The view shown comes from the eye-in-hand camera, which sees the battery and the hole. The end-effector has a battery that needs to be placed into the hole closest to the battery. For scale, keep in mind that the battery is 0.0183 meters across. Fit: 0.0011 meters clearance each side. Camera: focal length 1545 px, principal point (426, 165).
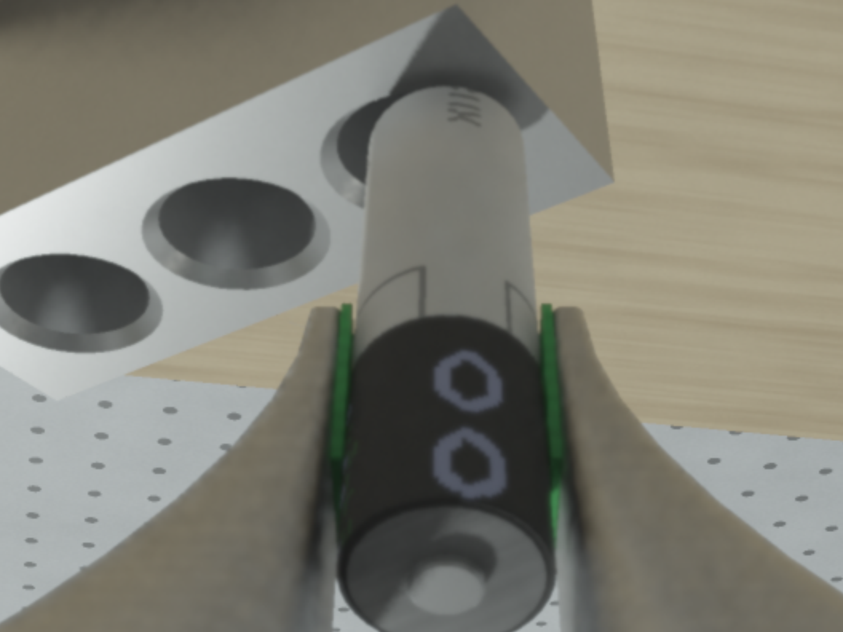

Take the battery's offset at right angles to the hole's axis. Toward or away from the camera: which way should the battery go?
Away from the camera
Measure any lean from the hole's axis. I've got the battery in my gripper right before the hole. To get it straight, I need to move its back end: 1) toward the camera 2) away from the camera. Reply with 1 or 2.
2
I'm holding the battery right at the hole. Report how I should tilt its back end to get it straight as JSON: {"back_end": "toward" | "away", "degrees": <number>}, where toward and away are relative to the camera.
{"back_end": "away", "degrees": 17}
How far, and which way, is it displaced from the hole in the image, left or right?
3.2 mm right
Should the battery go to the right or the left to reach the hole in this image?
The left
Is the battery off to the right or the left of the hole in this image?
The right
